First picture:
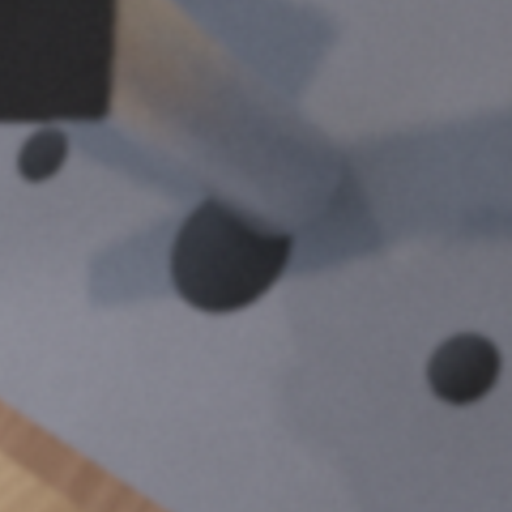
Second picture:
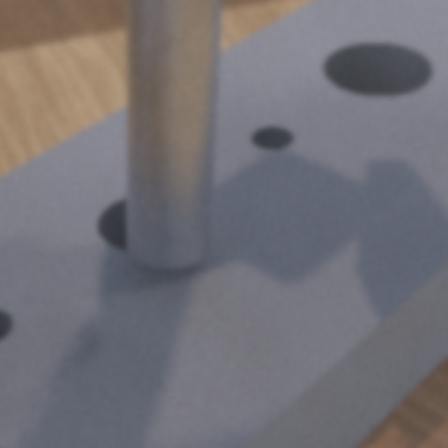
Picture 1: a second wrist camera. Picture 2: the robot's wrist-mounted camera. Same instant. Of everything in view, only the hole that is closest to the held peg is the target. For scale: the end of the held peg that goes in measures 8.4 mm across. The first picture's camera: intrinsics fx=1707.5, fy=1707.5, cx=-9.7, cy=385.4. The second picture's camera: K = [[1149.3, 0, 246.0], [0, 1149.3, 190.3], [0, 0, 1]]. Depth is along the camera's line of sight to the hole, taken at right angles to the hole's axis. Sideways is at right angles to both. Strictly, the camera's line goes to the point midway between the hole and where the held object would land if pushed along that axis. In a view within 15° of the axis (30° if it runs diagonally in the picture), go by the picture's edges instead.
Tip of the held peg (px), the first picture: (288, 182)
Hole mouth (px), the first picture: (230, 249)
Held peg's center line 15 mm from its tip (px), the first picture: (164, 82)
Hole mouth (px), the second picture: (144, 222)
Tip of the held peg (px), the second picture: (168, 244)
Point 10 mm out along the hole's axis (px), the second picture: (137, 141)
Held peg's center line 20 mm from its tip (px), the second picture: (172, 58)
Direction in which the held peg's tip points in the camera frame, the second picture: [-0.05, 0.86, 0.51]
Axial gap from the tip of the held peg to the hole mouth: 1.5 mm
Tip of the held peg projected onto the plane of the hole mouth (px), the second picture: (169, 256)
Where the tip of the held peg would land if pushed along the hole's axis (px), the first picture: (297, 190)
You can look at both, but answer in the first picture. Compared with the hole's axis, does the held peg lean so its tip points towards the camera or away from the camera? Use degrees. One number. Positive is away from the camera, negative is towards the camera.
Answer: -6
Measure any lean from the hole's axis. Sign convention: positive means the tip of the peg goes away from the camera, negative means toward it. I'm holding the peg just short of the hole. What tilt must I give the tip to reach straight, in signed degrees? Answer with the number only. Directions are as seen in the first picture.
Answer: 6
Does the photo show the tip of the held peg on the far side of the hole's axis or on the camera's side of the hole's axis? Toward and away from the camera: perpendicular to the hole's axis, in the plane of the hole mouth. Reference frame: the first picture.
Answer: Camera's side
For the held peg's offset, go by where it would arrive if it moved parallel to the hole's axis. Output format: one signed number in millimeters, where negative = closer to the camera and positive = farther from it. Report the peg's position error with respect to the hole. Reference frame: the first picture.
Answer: -1.3
